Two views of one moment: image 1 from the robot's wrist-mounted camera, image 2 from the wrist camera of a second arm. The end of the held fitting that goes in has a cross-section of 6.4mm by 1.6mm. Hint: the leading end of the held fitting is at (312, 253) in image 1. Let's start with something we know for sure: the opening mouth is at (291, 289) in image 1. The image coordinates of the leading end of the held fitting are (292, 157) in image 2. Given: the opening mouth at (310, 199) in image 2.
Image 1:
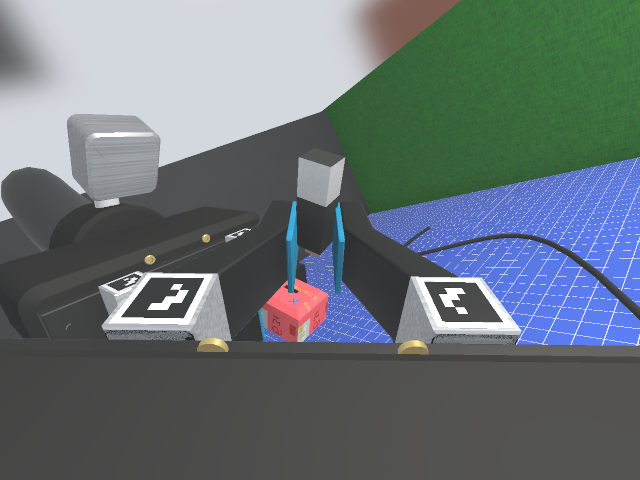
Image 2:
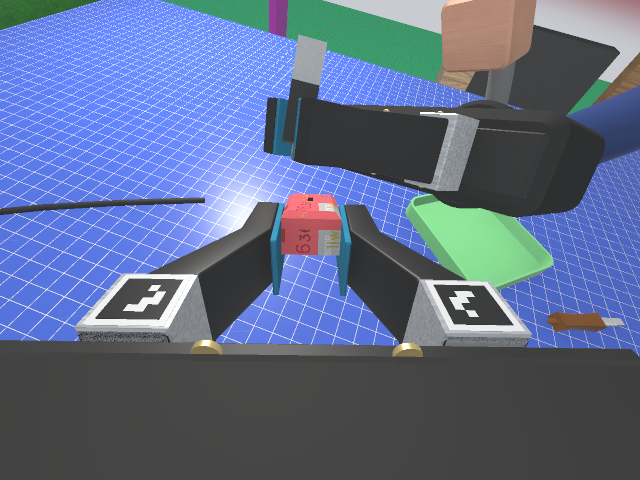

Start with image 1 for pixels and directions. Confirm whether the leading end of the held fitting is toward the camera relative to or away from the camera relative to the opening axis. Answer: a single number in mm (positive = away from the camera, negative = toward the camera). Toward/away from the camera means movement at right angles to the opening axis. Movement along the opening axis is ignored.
3.7
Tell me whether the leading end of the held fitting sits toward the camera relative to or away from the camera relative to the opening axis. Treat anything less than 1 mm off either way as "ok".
away
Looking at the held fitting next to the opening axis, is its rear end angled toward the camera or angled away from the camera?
toward
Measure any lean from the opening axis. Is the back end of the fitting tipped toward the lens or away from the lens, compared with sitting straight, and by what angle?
Toward the lens, 11.6°
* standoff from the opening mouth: 15.8 mm
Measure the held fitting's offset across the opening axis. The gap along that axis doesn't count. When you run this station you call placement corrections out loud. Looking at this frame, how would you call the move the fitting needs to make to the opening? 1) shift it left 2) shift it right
1
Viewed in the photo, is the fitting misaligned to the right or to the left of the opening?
Right
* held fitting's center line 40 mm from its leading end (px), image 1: (322, 161)
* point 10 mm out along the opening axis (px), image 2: (311, 174)
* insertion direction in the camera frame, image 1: [-0.08, 0.89, 0.44]
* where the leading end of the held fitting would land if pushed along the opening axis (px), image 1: (310, 284)
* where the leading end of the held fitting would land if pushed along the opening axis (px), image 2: (292, 196)
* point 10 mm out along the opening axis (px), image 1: (292, 269)
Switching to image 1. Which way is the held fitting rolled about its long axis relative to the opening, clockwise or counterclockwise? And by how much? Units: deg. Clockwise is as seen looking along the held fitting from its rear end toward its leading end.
counterclockwise, 5.9 deg
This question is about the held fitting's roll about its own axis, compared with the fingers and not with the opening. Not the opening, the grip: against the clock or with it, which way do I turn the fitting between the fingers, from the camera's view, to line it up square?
against
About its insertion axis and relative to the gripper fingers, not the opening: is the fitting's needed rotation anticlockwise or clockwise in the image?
anticlockwise
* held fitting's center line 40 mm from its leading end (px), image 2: (310, 48)
